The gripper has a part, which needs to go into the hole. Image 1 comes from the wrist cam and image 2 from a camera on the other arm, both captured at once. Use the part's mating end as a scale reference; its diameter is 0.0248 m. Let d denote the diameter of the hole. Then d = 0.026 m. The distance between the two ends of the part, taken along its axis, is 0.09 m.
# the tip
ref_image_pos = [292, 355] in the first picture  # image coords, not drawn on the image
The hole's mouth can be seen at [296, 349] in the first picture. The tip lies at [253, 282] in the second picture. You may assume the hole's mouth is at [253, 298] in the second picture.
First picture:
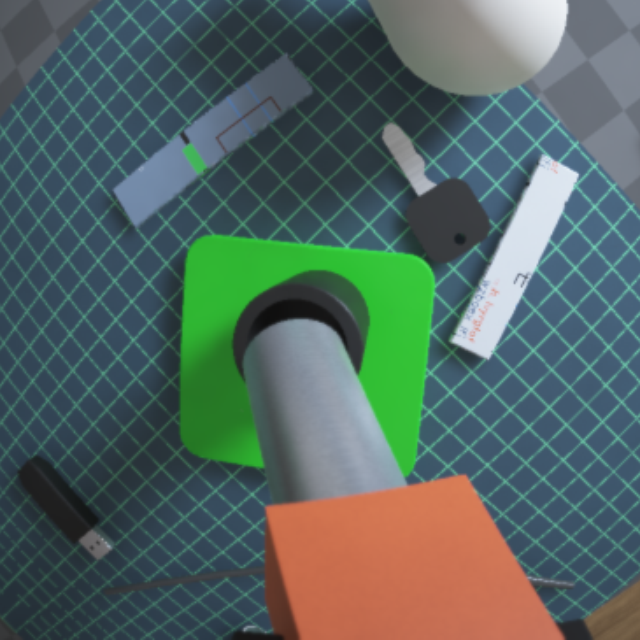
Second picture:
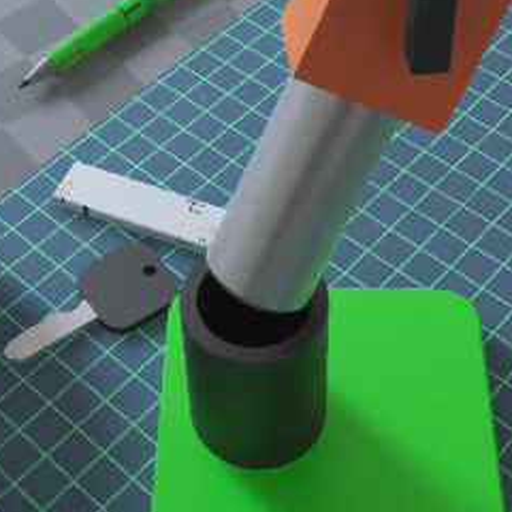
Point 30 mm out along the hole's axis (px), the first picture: [271, 382]
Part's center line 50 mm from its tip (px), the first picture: [351, 528]
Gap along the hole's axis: 6 mm
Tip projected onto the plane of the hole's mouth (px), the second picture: [254, 298]
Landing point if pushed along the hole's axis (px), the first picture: [296, 350]

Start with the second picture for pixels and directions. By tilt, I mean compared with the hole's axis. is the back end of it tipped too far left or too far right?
right

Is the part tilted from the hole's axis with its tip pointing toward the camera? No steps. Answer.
Yes

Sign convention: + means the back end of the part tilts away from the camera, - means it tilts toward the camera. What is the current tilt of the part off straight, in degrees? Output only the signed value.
+23
